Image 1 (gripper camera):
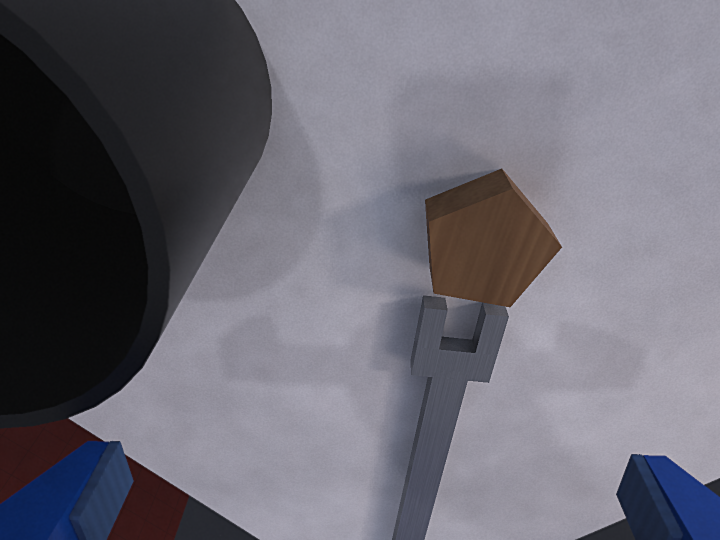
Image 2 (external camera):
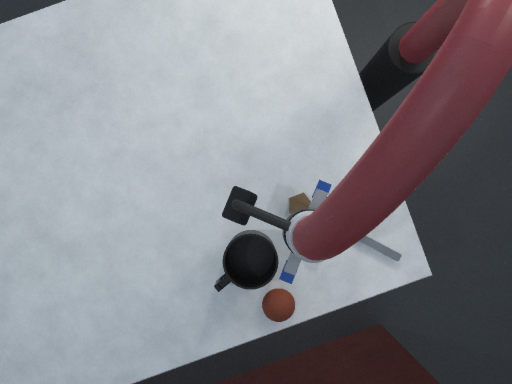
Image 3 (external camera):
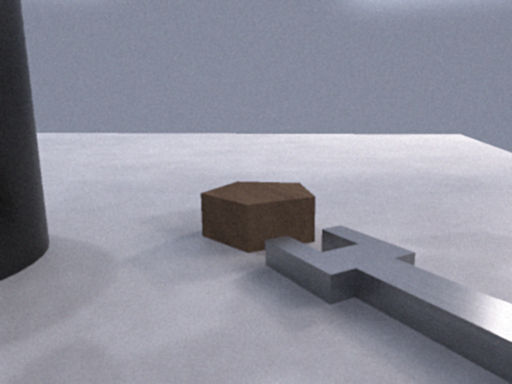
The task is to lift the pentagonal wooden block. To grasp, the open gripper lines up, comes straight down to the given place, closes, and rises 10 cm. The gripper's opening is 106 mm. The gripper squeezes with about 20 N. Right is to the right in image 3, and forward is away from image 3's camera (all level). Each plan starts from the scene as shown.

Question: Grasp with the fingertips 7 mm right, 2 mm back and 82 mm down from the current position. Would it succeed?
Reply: No

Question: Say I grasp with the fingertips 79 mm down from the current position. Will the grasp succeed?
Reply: No.

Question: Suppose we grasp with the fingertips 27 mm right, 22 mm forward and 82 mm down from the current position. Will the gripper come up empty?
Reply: No.
